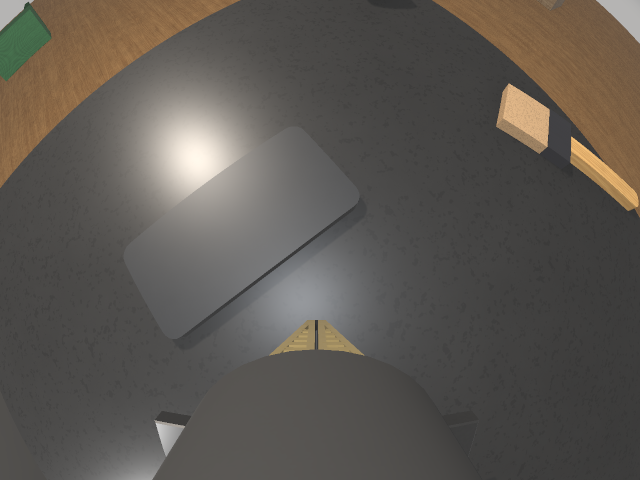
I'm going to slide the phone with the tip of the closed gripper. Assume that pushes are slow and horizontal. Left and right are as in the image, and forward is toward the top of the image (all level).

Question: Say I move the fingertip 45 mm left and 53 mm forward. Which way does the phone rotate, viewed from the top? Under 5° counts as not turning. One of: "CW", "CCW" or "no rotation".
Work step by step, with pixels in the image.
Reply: The push goes from (316, 328) to (241, 237).
In the image, it goes mostly up.
The center of mass is at (234, 227).
The push's line passes through the center of mass.
Pushing up, through the center of mass, slides it with almost no turn.
Answer: no rotation

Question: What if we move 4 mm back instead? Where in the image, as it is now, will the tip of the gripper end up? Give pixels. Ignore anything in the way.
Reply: (316, 336)

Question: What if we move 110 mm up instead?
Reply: (316, 348)

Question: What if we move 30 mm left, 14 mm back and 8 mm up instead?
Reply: (260, 354)
